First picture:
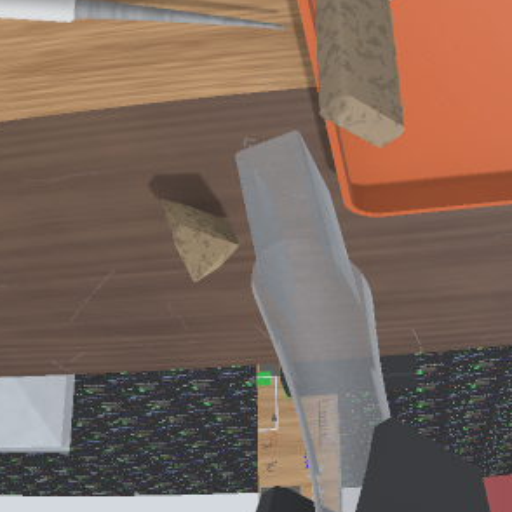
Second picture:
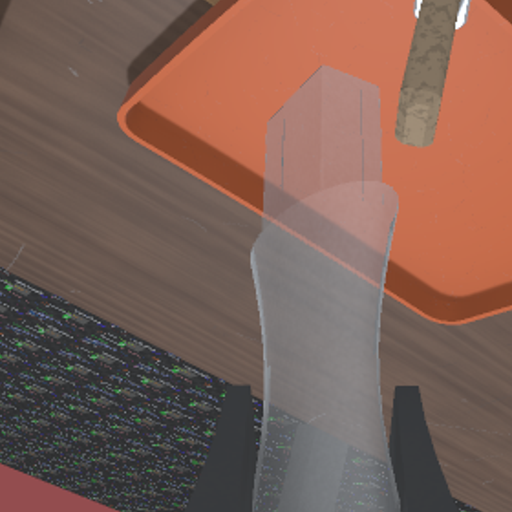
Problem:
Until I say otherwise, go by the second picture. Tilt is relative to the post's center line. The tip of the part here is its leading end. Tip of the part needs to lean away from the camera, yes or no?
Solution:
Yes

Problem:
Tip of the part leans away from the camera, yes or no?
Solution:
No

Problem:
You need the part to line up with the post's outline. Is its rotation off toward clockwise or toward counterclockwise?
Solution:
It's off toward clockwise.

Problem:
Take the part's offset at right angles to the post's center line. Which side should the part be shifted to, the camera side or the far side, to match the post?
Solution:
The far side, 1.4 mm.

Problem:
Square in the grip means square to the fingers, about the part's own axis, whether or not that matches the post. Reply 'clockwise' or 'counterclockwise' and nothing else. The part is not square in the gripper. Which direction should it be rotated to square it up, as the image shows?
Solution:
counterclockwise

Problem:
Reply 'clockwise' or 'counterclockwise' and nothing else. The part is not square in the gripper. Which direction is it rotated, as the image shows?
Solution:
clockwise

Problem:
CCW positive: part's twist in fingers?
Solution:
-31°

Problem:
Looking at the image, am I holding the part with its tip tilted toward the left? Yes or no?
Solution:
Yes

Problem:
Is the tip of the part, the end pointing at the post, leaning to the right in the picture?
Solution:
No

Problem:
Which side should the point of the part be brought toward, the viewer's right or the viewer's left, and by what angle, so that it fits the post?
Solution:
The viewer's right, 12°

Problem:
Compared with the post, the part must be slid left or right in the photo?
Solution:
Right

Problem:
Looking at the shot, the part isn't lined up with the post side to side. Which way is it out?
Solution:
Left

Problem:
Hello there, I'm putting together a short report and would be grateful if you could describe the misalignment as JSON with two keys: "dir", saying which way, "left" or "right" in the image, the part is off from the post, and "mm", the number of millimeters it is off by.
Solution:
{"dir": "left", "mm": 15.9}
